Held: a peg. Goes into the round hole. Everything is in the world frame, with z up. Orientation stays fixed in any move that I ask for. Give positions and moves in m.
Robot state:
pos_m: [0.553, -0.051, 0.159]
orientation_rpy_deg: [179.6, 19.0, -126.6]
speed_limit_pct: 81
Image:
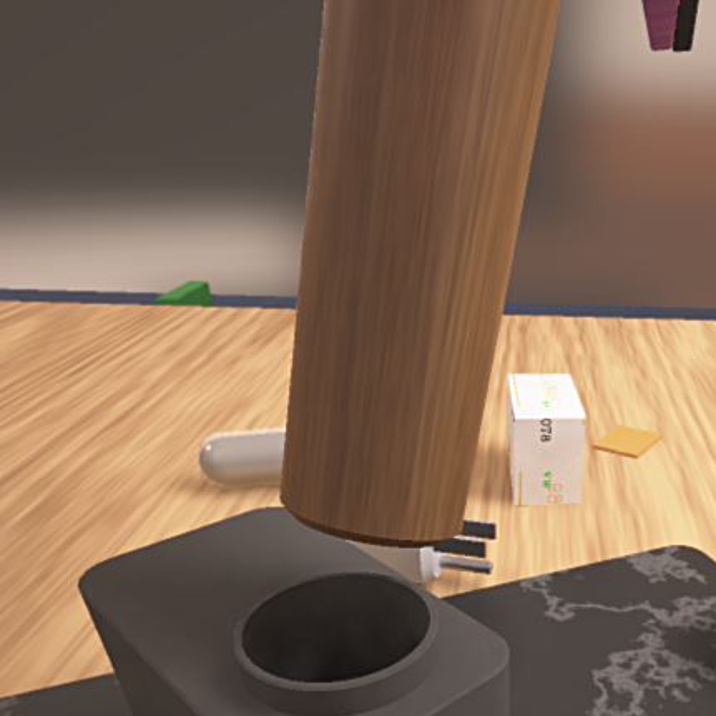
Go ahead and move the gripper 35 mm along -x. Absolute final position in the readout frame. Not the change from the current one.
[0.518, -0.051, 0.159]
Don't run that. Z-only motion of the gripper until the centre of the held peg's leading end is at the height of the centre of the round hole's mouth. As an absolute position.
[0.553, -0.051, 0.145]
